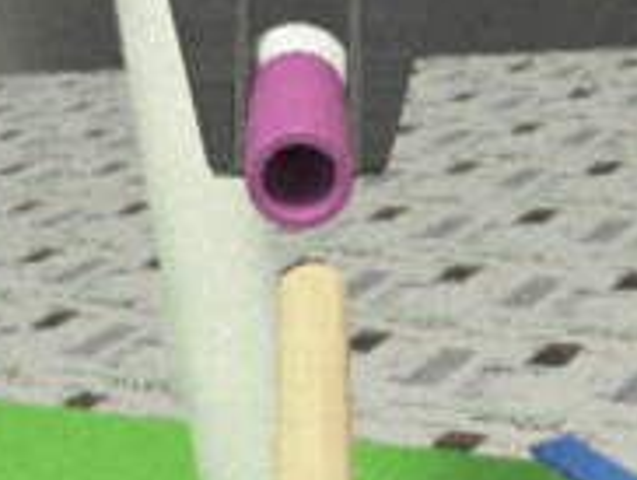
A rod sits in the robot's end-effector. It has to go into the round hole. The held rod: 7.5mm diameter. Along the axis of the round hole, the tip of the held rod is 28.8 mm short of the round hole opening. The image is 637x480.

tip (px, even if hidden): (312, 288)

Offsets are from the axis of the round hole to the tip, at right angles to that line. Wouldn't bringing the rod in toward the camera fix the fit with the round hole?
Yes

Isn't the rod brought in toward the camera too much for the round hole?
No
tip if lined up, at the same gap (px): (302, 282)
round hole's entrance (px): (299, 181)
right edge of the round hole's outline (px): (337, 179)
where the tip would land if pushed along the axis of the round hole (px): (308, 186)
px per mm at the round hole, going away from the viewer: 7.4

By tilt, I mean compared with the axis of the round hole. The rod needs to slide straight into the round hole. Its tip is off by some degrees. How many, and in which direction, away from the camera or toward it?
11 degrees, toward the camera.
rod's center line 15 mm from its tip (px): (313, 377)
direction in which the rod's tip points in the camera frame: [0.01, -0.63, 0.78]
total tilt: 11°
